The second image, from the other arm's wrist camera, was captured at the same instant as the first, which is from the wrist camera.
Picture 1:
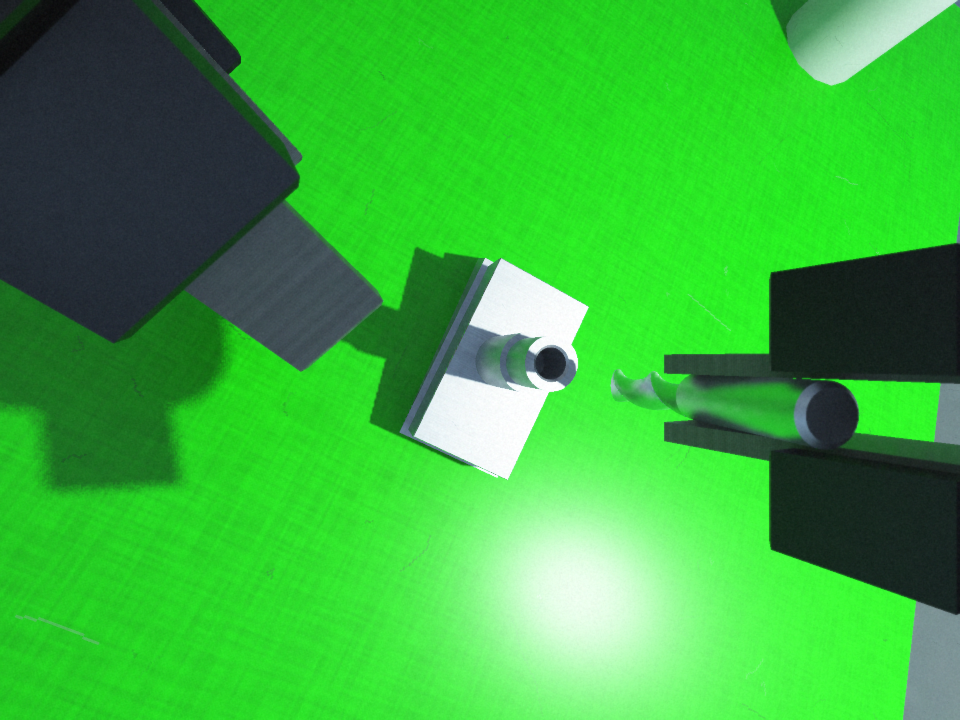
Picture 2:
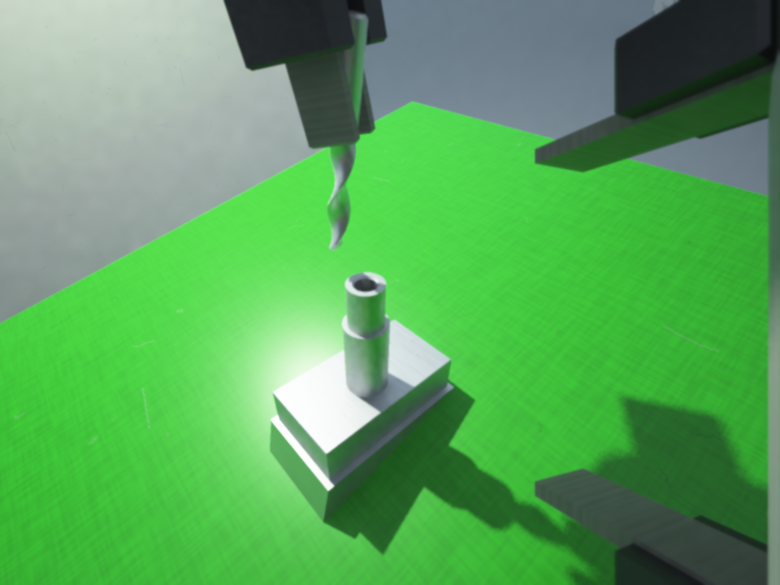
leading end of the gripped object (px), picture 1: [617, 385]
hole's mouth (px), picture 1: [551, 363]
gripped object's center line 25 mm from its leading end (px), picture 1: [659, 391]
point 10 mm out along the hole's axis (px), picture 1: [565, 363]
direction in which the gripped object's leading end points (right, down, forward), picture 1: [-0.09, 0.00, 1.00]
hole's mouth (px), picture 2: [365, 283]
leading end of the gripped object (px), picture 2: [336, 244]
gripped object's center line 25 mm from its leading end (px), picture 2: [340, 183]
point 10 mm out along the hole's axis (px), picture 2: [365, 261]
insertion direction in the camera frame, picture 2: [-0.03, 0.80, 0.60]
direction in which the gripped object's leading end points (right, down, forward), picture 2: [-0.14, 0.76, 0.63]
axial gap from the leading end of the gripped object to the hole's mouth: 10.9 mm
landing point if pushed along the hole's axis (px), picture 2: [338, 268]
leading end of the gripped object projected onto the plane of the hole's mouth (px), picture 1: [599, 383]
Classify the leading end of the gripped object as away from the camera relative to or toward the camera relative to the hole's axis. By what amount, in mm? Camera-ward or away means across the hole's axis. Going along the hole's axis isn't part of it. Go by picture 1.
15.0 mm away
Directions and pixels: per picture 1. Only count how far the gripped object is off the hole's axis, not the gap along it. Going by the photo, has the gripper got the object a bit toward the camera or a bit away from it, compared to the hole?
A bit away from the camera, 15.0 mm.
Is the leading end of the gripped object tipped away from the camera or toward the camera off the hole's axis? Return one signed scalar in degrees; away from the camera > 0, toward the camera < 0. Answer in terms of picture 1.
7
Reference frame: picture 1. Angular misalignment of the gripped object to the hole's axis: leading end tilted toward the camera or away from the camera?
away
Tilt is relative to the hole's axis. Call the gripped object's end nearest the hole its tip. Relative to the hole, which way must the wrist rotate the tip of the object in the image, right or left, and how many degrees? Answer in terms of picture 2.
Right, 6 degrees
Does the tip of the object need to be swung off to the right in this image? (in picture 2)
Yes.
